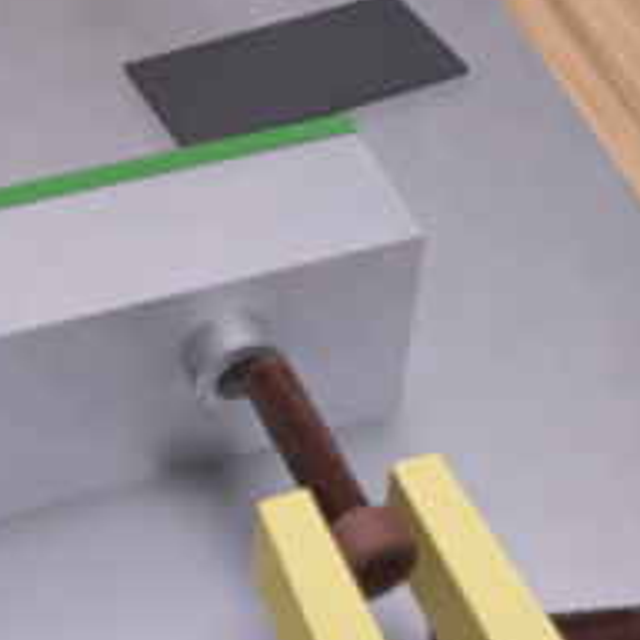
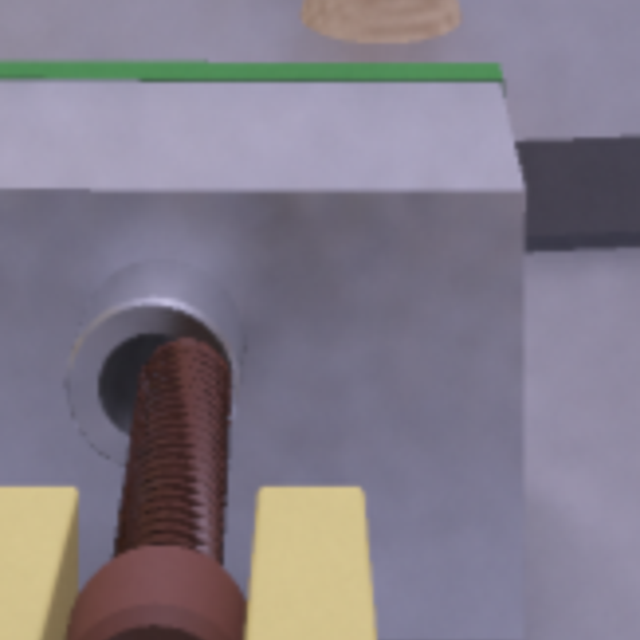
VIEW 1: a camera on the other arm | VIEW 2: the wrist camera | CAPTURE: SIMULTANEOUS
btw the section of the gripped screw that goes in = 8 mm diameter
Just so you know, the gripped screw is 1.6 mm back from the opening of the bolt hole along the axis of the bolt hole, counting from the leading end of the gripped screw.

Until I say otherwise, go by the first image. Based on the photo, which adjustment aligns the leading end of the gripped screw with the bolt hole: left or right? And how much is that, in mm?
3.2 mm left
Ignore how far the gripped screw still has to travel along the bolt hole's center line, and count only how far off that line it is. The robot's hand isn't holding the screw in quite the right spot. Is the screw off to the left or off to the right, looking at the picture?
It's off to the right.
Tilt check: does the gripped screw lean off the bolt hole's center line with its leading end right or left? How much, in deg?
2 degrees left
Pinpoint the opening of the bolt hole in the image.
(243, 378)
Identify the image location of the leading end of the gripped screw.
(266, 376)
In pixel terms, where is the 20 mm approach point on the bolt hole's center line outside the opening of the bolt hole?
(295, 481)
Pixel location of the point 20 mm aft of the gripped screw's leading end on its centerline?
(325, 479)
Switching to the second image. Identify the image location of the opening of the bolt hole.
(152, 387)
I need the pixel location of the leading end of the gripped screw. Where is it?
(185, 384)
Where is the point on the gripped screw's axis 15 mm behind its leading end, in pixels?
(174, 496)
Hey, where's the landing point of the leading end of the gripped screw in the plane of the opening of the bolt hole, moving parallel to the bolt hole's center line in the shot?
(187, 374)
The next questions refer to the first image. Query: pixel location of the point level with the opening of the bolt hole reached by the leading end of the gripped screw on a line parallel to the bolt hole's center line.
(262, 368)
